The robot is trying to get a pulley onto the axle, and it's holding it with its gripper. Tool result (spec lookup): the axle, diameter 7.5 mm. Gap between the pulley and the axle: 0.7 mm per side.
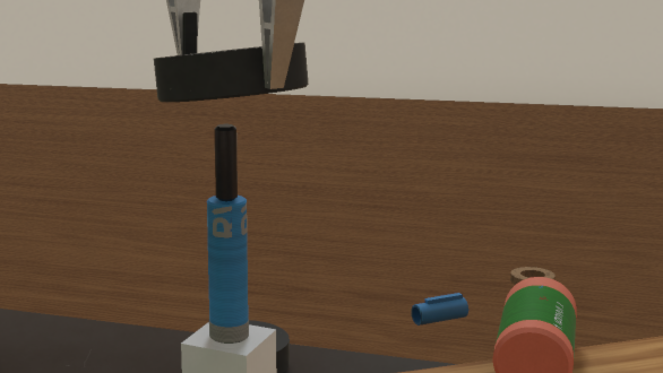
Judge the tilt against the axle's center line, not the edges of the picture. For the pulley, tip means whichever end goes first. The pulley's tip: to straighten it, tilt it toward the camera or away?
Away, by 8°.
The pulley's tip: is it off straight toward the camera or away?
Toward, by 8°.
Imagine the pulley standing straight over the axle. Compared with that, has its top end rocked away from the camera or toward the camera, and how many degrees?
Away from the camera, 8 degrees.
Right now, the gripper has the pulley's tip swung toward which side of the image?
Right
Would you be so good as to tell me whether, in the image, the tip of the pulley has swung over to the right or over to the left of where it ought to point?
It has swung 5° over to the right.
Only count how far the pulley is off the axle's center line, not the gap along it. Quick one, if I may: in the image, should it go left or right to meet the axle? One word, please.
left
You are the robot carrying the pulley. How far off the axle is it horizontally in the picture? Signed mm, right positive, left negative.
+2.7 mm
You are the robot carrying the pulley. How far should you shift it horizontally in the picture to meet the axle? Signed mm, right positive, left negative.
-2.7 mm
